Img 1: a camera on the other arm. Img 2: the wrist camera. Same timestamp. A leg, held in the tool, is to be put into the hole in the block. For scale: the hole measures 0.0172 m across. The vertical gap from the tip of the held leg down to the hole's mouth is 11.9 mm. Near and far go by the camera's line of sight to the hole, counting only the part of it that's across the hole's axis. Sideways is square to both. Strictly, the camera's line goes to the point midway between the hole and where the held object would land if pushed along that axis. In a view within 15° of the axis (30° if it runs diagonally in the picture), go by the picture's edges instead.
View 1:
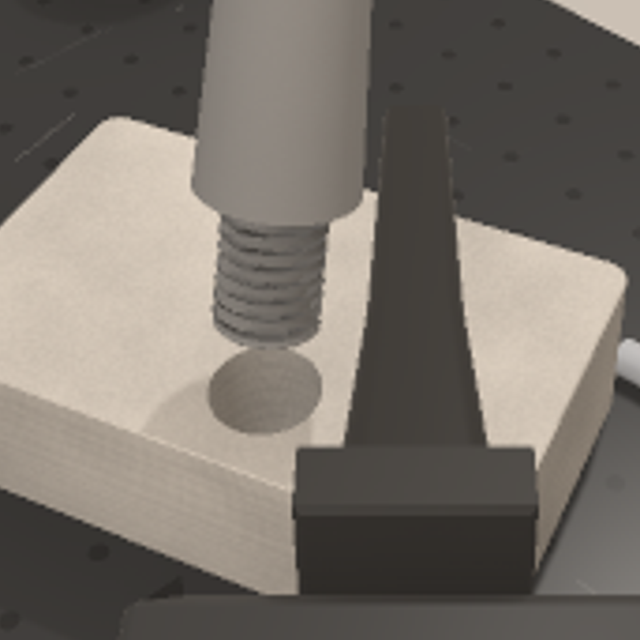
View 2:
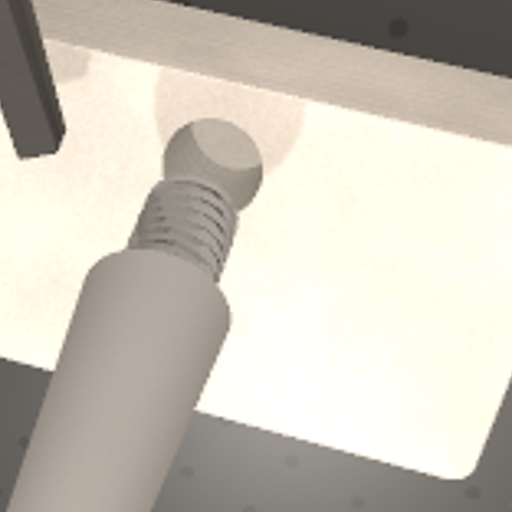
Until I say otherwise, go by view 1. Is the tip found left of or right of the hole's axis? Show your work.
Tip at [265, 324], hole at [265, 389]
Gap along the axis ≈ 11.9 mm
Pushed straight in, it lands at [272, 379]
Its miss has a component of 8.1 px right
Scale that way ≈ 6.71 px/mm
Offset = 8.1 / 6.71 = 1.2 mm
Answer: right

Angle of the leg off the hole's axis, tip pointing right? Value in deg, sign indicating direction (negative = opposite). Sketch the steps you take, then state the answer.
Tip at [265, 324]
30 mm back along its center line: [282, 132]
If it were straight, that would be at [248, 166]
The difference has a component of 38.3 px right
At about 7.51 px/mm, that's 38.3 / 7.51 = 5.1 mm
Its back end leans asin(5.1 / 30) = 10° that way, so its tip points left
Answer: -10

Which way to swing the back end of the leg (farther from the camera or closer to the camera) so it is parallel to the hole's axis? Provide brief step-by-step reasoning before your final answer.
Tip at [265, 324]
30 mm back along its center line: [282, 132]
If it were straight, that would be at [248, 166]
The difference has a component of 39.9 px farther from the camera
At about 4.79 px/mm, that's 39.9 / 4.79 = 8.3 mm
Its back end leans asin(8.3 / 30) = 16° that way, so its tip points closer to the camera
Answer: closer

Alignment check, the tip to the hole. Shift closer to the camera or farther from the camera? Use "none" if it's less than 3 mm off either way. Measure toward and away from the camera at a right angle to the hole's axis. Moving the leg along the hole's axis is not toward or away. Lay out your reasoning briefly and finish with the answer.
View 1: tip at [265, 324], hole at [265, 389]
View 2: tip at [193, 210], hole at [211, 169]
Let g be the gap along the axis, d the offset away from view 1's camera, and s the offset to the right in view 1
s ≈ 1.2 mm
In view 1 it looks 9.2 mm out along the axis: 0.66 g + 0.75 d = 9.2
In view 2 it looks 0.7 mm across the axis (right is positive): 0.77 d - 0.63 s = 0.7
Solving: g = 11.8 mm, d = 1.9 mm
Answer: none
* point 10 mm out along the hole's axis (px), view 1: [259, 343]
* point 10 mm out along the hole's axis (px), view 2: [198, 193]
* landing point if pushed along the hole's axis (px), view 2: [209, 181]
